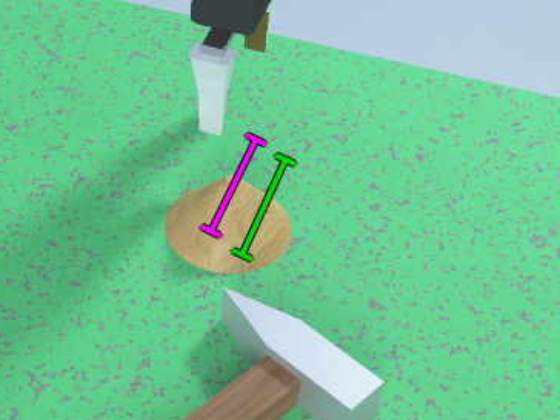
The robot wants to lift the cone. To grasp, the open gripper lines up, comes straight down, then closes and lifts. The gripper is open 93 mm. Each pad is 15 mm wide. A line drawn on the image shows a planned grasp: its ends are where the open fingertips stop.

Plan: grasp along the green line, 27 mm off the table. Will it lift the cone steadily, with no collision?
No.
